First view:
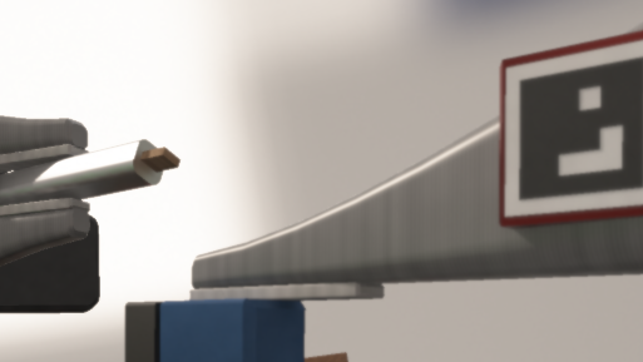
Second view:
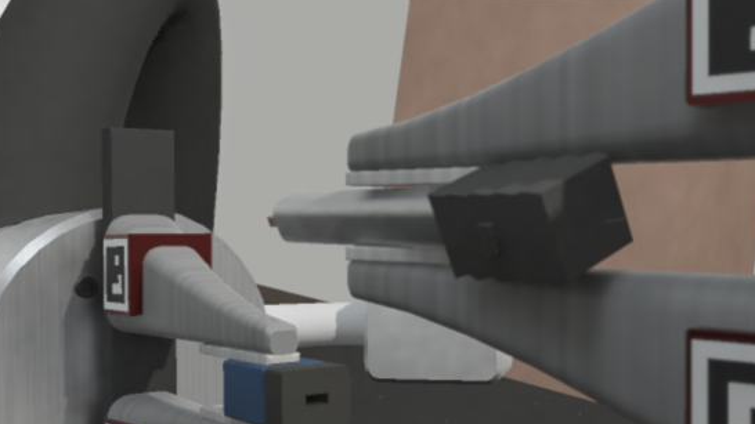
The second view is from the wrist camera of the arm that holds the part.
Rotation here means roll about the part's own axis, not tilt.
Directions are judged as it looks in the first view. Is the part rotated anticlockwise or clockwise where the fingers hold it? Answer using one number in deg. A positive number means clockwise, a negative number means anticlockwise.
23.0
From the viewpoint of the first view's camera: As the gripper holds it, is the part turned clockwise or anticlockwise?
clockwise
